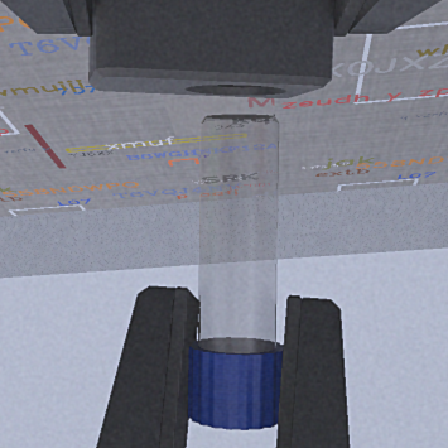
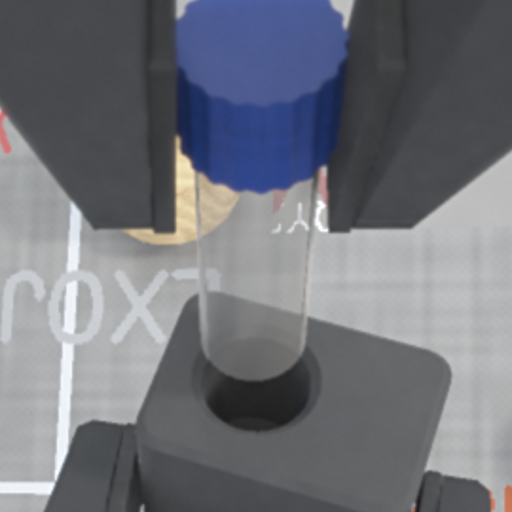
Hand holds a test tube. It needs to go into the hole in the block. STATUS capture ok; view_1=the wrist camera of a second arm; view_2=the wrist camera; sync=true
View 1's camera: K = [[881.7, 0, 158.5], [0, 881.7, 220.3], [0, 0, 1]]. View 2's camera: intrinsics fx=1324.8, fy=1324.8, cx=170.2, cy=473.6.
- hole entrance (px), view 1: [235, 90]
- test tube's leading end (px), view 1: [240, 116]
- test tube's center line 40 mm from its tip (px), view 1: [236, 362]
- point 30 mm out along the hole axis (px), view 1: [229, 279]
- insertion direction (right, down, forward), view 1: [0.03, -1.00, -0.05]
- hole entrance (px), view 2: [256, 378]
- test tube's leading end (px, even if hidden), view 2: [253, 340]
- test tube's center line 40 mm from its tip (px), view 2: [258, 109]
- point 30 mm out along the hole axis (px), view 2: [266, 226]
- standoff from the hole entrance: 3.9 mm
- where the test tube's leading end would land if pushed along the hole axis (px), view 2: [251, 357]
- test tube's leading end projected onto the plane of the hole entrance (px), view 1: [240, 92]
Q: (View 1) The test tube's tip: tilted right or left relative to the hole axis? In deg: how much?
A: left, 1°
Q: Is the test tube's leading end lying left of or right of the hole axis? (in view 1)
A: right
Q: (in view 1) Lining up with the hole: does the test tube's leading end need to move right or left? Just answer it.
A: left
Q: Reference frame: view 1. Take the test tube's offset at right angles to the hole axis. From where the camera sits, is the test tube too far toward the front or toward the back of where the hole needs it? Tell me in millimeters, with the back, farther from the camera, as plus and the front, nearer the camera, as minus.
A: +3.0 mm
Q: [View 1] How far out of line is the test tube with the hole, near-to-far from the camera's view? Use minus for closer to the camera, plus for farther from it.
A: +3.0 mm
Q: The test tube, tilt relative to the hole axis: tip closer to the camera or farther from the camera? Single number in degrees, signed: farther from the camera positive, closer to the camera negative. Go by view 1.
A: 0
